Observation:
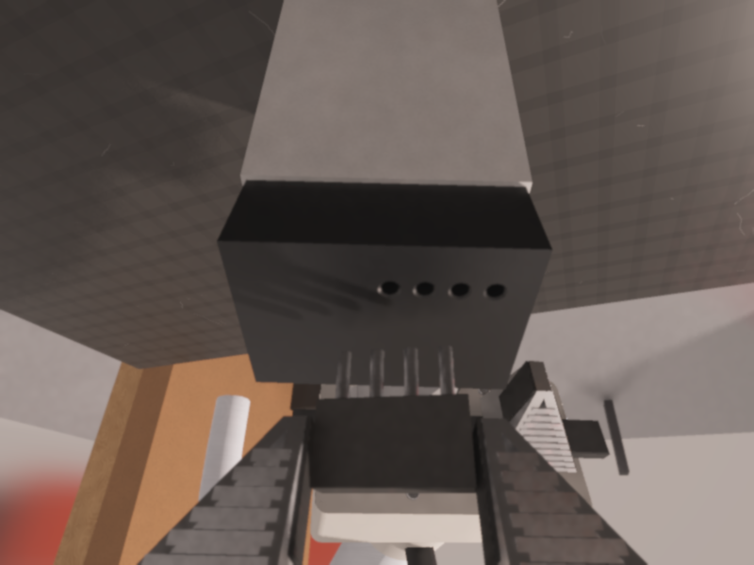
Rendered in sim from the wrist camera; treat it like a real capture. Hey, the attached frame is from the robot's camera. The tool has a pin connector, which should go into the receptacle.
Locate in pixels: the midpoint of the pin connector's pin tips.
(393, 350)
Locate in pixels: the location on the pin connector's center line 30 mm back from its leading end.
(393, 488)
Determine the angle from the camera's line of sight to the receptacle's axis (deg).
43.3°
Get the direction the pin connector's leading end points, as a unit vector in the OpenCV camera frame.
[0.02, -0.86, 0.52]
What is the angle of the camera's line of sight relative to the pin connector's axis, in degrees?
67.5°
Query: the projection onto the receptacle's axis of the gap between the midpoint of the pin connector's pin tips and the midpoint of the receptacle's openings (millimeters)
6.4 mm
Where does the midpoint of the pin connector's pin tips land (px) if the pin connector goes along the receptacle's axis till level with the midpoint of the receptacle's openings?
(393, 330)
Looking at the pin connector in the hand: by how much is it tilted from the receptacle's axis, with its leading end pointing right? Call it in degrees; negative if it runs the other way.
1.4
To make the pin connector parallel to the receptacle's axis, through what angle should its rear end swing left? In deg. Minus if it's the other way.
-1.4
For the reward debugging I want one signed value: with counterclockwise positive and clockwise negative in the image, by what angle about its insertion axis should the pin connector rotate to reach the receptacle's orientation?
-11.0°
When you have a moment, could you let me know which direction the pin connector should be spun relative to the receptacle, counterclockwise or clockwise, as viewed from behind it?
Clockwise
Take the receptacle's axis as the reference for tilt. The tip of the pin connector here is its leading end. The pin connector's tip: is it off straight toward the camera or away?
Toward, by 17.0°.
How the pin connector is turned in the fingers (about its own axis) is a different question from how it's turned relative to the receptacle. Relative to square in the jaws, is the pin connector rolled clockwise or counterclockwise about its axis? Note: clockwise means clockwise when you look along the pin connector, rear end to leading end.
Counterclockwise
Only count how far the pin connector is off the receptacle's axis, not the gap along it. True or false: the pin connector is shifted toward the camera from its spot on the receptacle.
False
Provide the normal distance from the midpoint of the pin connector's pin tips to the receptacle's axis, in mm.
17.4 mm
